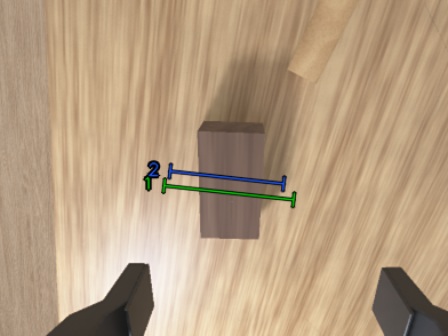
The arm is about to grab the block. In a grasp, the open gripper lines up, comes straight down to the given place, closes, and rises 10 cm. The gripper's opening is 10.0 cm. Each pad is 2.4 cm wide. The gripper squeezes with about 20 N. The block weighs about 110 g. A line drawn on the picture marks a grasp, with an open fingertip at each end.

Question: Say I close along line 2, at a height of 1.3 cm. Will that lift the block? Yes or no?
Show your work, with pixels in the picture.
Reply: Open fingertips: [170, 171] and [283, 183]
Way in: clear.
The fingers overlap it by 2.6 cm from their tips.
Width at the pads: 5.1 cm
Once gripped, the pads press on it head-on.
Weight: about 110 g
Center of mass: [231, 180], 0.1 cm horizontally from the middle of where it's gripped
The pads can hold that.
Answer: Yes
